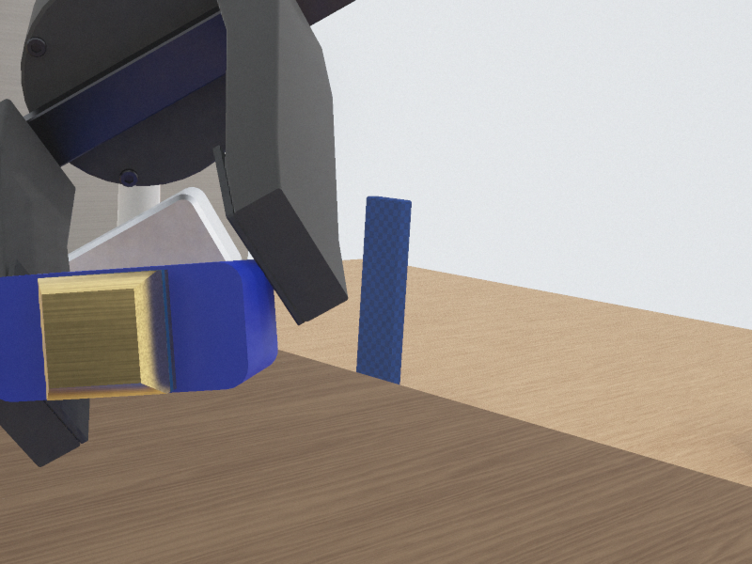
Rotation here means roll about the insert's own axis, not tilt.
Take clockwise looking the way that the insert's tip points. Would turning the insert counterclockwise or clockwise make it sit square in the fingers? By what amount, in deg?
Clockwise, 25°
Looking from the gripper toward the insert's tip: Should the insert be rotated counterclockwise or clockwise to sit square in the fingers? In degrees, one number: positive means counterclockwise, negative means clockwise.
-25
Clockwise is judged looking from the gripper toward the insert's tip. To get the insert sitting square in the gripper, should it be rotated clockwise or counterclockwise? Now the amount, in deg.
Clockwise, 25°
